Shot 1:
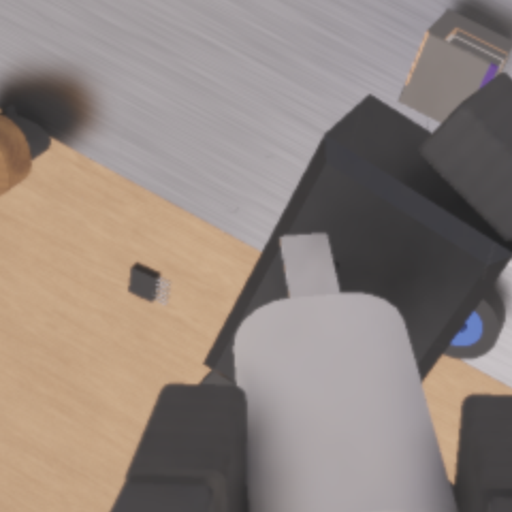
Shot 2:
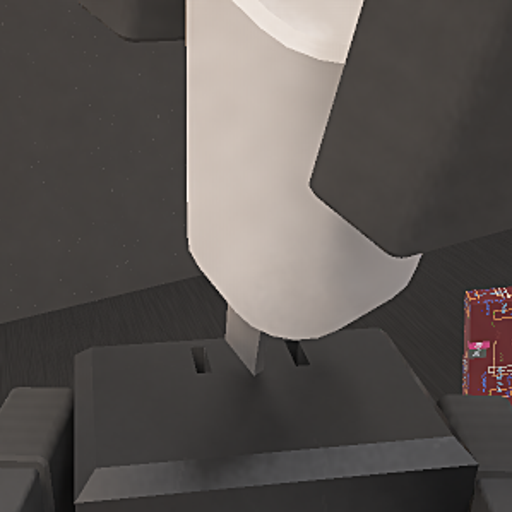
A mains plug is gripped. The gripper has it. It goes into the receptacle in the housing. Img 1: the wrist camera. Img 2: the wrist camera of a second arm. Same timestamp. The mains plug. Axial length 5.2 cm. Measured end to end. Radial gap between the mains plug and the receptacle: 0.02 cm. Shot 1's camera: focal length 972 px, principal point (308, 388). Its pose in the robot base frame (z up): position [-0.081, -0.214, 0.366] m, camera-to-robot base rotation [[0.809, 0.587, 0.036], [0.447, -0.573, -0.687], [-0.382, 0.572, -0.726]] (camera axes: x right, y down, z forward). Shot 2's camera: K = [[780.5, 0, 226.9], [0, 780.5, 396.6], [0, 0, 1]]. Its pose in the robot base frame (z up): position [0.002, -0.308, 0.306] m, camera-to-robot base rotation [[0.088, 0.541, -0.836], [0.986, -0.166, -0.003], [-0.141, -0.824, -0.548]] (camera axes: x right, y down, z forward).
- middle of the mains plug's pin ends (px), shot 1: (303, 273)
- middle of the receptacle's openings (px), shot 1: (297, 290)
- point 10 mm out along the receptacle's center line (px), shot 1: (274, 318)
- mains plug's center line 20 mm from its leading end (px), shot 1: (321, 372)
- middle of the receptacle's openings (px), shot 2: (249, 356)
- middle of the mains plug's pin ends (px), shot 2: (284, 332)
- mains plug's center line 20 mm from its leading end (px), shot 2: (304, 231)
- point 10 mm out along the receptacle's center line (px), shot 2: (251, 285)
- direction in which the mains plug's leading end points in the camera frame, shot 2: [-0.04, 0.47, 0.88]
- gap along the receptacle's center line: 3 mm
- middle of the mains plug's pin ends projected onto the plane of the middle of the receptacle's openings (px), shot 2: (283, 353)
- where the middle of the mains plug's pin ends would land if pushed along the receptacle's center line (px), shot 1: (310, 265)

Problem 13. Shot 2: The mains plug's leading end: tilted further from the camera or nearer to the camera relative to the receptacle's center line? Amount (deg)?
29 degrees further

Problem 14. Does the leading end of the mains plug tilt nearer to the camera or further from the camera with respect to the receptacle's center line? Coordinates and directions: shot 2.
further

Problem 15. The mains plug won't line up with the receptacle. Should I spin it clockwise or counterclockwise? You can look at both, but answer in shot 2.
Spin it 26° clockwise.

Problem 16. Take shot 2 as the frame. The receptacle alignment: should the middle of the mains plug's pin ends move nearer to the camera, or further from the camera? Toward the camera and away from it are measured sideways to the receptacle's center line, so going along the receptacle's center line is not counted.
nearer

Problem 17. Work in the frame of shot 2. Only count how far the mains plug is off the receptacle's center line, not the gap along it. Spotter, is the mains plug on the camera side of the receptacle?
No

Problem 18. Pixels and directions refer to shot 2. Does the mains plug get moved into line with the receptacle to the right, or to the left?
left

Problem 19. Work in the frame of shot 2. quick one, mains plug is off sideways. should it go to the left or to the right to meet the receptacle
to the left

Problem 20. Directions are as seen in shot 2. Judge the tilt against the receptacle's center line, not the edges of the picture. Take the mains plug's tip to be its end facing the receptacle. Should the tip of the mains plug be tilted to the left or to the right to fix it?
The tip should be tilted to the right.

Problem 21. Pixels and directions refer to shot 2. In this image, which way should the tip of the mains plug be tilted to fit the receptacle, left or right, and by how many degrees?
Right, 4 degrees

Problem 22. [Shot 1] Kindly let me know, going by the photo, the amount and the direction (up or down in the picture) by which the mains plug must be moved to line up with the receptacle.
Down, 4 mm
